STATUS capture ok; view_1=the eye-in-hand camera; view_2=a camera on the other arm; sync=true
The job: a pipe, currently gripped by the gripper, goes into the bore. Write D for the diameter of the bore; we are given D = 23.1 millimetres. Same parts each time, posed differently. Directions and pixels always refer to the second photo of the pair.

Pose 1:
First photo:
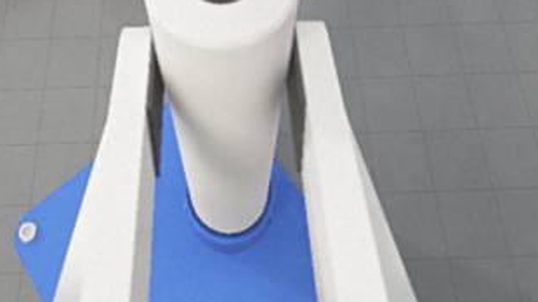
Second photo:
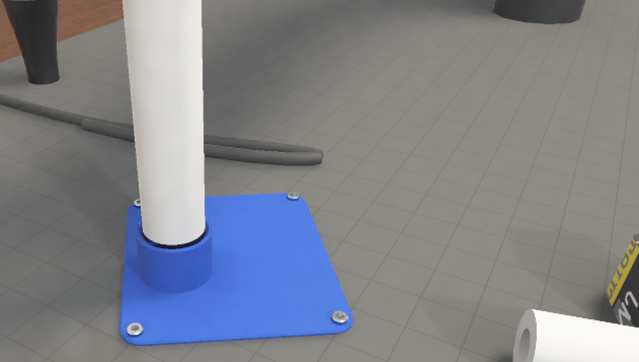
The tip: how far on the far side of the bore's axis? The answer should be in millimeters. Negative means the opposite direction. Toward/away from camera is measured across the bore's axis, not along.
0.0
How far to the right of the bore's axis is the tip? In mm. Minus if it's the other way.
0.0
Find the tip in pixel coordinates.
(173, 227)

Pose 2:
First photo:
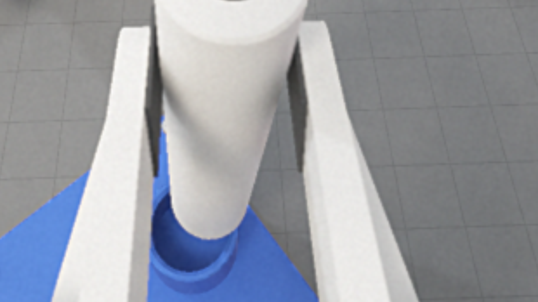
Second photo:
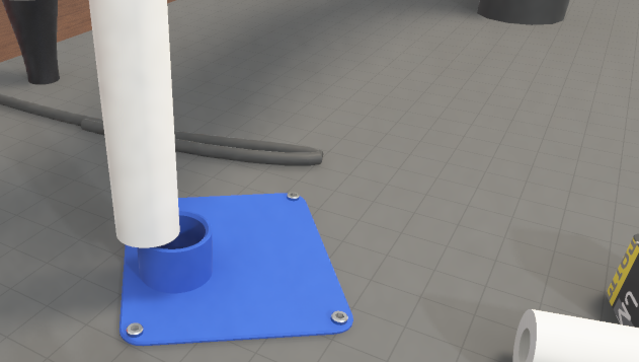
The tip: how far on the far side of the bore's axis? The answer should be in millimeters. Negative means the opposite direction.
-2.2
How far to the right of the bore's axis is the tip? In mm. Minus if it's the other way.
-9.3
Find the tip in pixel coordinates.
(148, 231)

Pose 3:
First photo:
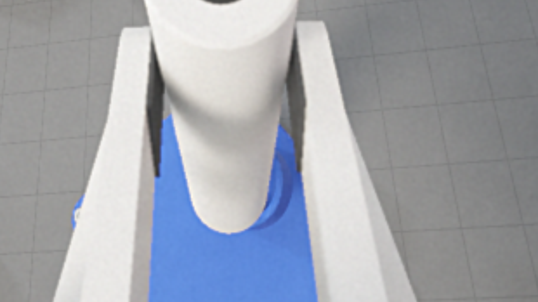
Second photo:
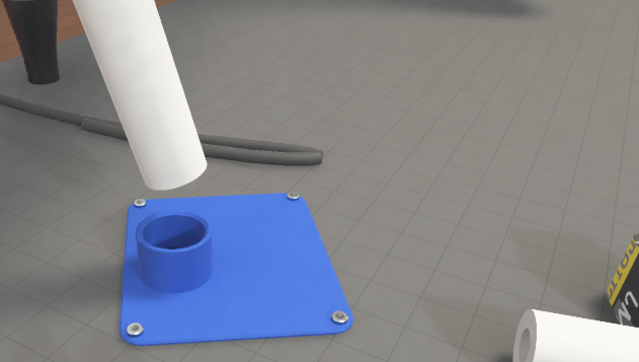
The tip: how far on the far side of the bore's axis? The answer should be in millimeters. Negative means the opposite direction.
+3.9
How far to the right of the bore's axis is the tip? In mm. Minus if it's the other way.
+1.7
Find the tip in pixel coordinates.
(175, 172)

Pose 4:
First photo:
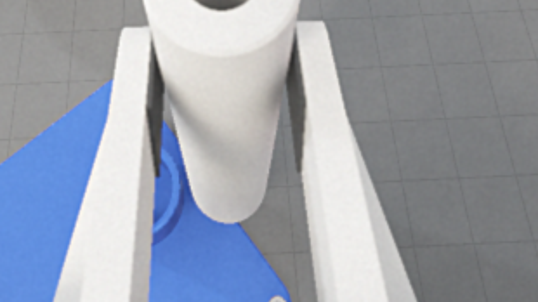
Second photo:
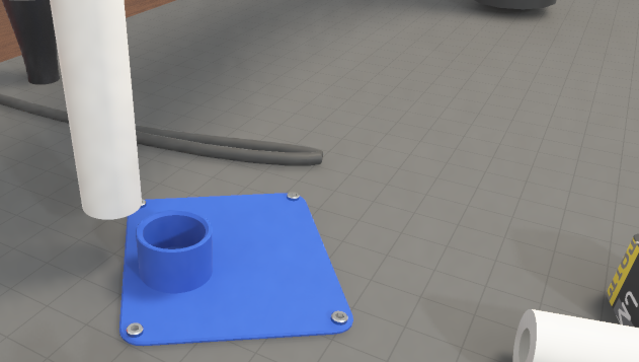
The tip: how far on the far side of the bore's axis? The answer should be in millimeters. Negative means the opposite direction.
+18.2
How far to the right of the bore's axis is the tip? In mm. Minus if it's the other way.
-22.0
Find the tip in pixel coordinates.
(112, 203)

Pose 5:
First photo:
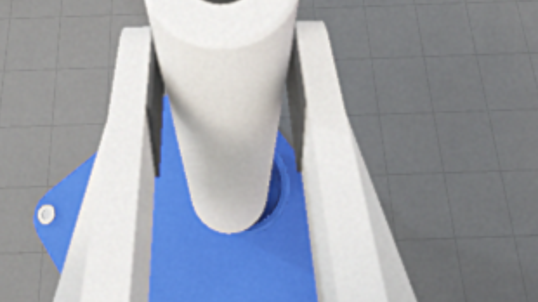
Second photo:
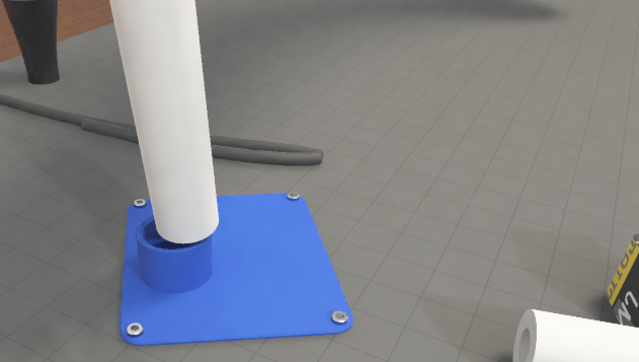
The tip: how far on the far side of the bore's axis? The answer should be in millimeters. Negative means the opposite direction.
-1.2
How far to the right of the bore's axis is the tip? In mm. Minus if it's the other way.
+4.9
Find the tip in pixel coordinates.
(187, 222)

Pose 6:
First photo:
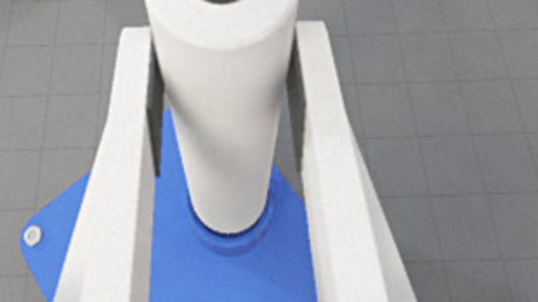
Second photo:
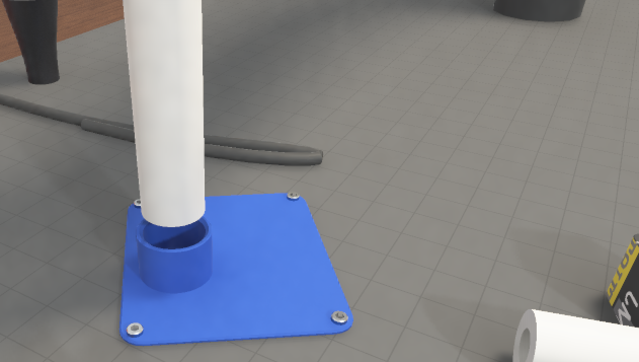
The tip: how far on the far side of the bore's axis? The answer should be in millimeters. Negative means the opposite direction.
+0.1
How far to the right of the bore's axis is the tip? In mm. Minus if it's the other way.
+0.1
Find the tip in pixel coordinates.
(173, 209)
